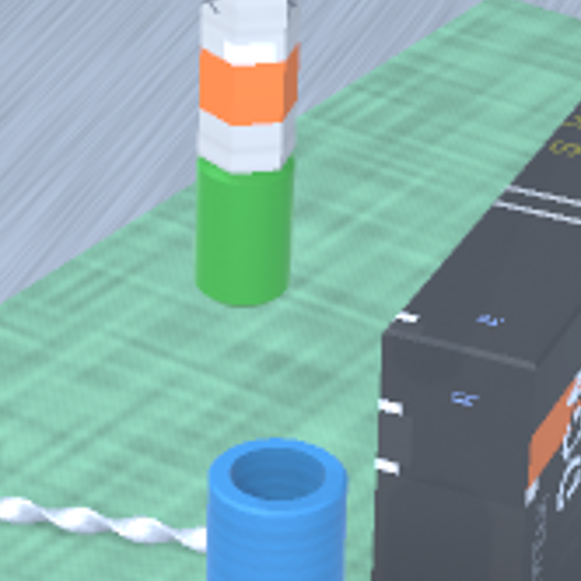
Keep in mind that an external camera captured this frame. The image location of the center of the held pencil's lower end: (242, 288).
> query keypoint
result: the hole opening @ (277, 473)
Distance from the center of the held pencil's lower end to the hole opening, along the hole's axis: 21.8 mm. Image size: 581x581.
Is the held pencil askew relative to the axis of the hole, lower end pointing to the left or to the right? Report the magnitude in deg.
1° left

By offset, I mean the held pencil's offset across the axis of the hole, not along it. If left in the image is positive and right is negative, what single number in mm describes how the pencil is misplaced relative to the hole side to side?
+3.6 mm

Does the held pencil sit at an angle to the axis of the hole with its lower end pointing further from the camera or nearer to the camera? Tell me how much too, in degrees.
2° further

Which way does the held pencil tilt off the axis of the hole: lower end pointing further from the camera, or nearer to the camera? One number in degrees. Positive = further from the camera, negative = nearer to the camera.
2

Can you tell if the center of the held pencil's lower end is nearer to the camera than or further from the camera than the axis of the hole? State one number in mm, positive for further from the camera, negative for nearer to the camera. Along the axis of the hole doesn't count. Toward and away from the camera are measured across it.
-2.8
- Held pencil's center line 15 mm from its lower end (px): (246, 142)
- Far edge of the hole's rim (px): (277, 447)
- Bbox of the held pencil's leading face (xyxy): [205, 269, 278, 308]
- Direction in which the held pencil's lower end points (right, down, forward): [-0.02, 0.81, 0.58]
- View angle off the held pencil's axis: 58°
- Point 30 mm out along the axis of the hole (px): (284, 194)
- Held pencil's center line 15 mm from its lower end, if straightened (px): (244, 140)
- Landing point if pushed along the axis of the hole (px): (239, 489)
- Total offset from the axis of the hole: 4.6 mm
